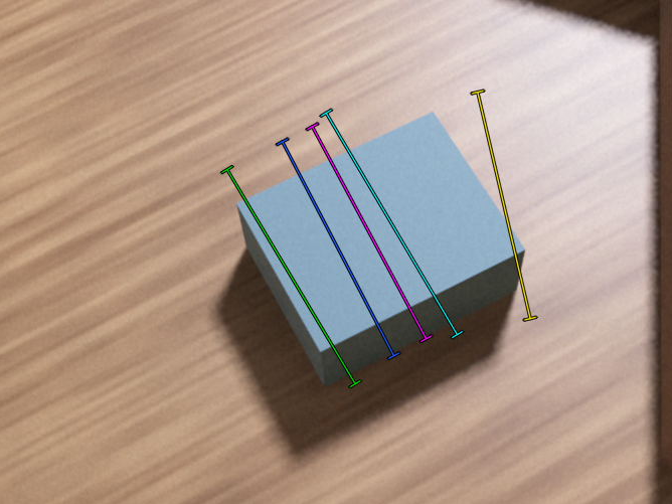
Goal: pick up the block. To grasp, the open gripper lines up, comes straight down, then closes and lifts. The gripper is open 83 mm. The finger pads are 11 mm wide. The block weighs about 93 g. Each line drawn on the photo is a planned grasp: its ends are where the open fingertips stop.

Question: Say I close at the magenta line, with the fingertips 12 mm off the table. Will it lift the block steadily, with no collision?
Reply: Yes.
